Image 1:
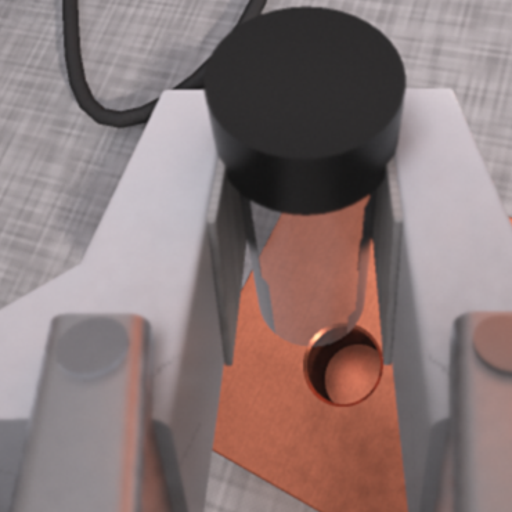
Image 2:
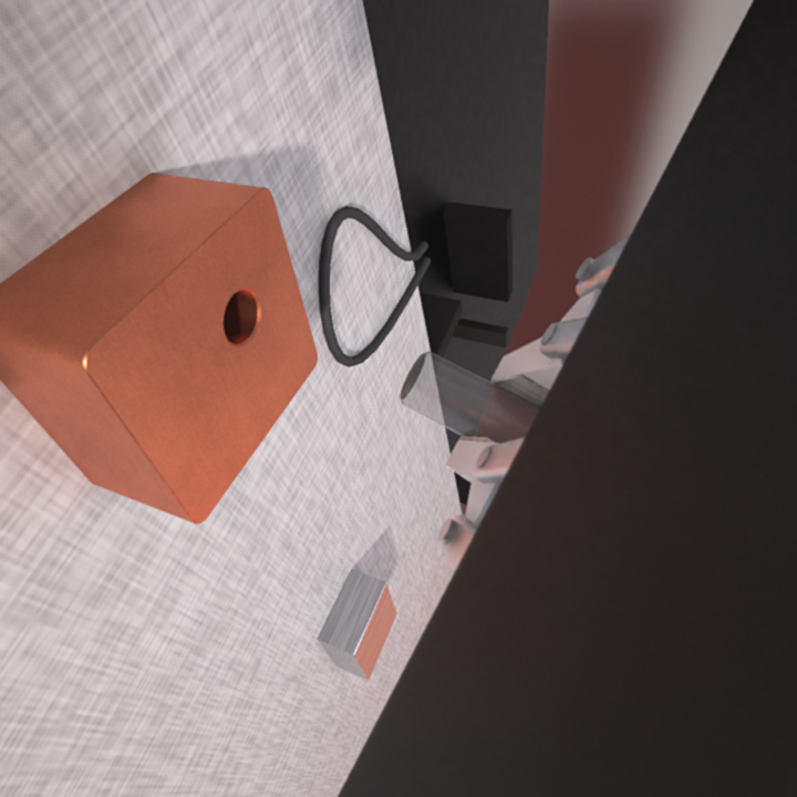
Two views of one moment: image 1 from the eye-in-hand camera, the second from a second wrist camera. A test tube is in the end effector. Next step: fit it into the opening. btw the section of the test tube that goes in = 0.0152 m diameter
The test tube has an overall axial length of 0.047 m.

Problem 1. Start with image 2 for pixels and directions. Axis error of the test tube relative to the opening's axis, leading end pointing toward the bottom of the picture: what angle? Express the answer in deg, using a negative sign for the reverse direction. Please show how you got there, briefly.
Leading end at x=413, y=376
30 mm back along its center line: x=520, y=431
If it were straight, that would be at x=529, y=404
The difference has a component of 29.0 px toward the bottom of the picture
At about 4.15 px/mm, that's 29.0 / 4.15 = 7.0 mm
Its back end leans asin(7.0 / 30) = 13° that way, so its leading end points toward the top of the picture
Answer: -13

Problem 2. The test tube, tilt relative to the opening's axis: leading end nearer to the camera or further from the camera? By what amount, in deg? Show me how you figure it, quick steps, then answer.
If it were straight, the test tube would be seen about 71° from end-on
It's seen about 78° from end-on
Its back end leans 78 - 71 = 7° further from the camera, so its leading end points nearer to the camera
Answer: 7 deg nearer

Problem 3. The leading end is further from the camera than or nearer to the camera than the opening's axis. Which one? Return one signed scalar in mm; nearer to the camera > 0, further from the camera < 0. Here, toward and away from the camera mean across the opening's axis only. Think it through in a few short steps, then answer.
Image 2: leading end at x=413, y=376, opening at x=242, y=317
Image 1: leading end at x=311, y=297, opening at x=342, y=363
Let g be the gap along the axis, d the offset away from image 2's camera, and s the offset downward in image 2
s ≈ 5.0 mm
In image 2 it looks 43.7 mm out along the axis: 0.81 g + 0.59 d - 0.01 s = 43.7
In image 1 it looks 9.3 mm out along the axis: 0.23 g + 0.84 d - 0.49 s = 9.3
Solving: g = 54.7 mm, d = -1.0 mm
Answer: 1.0
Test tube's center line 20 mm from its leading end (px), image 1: x=309, y=227
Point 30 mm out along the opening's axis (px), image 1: x=312, y=335
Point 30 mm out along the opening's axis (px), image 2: x=333, y=338
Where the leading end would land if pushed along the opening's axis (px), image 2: x=236, y=334
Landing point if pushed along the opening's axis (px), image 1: x=367, y=362
